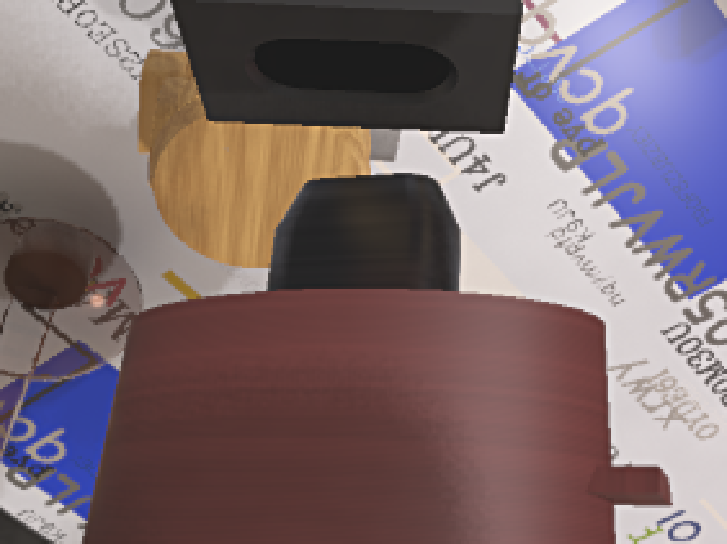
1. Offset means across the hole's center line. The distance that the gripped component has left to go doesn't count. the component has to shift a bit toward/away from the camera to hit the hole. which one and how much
away, 0.7 mm
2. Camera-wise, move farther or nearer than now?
Farther
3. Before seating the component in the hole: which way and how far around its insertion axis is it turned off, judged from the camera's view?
counterclockwise 18°
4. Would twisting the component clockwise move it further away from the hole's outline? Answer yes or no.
No
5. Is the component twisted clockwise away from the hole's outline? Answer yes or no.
No
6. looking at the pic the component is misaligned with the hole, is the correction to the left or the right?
to the left
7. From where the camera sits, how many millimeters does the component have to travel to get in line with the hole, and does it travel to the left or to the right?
2.7 mm, to the left
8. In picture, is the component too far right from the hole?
Yes
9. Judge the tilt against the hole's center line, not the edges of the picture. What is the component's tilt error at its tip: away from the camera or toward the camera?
The tip is off by 5° toward the camera.
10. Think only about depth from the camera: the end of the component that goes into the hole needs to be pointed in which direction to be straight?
Away from the camera
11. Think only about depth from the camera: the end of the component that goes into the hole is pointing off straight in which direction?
Toward the camera
